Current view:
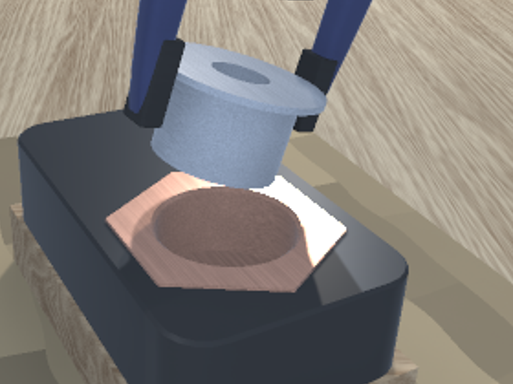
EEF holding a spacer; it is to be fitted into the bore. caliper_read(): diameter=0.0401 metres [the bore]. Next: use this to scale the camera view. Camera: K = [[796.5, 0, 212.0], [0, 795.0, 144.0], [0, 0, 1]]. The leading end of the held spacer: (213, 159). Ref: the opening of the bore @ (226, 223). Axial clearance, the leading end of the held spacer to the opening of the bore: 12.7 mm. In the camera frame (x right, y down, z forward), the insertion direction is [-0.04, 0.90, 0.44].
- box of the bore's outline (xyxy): [154, 188, 298, 264]
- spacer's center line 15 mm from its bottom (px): (228, 111)
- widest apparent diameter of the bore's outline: 143 px
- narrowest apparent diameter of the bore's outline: 75 px
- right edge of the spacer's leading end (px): (275, 176)
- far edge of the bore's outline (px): (227, 188)
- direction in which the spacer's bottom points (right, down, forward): [-0.28, 0.91, 0.32]
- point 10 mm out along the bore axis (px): (228, 192)
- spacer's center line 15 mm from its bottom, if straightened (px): (215, 111)
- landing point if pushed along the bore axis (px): (211, 197)
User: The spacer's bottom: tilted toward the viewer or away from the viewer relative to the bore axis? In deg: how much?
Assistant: toward, 7°
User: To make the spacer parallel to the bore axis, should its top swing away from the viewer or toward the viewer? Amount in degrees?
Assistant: toward, 7°
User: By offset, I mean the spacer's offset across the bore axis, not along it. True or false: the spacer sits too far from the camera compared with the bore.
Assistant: True
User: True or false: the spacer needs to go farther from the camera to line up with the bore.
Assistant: False
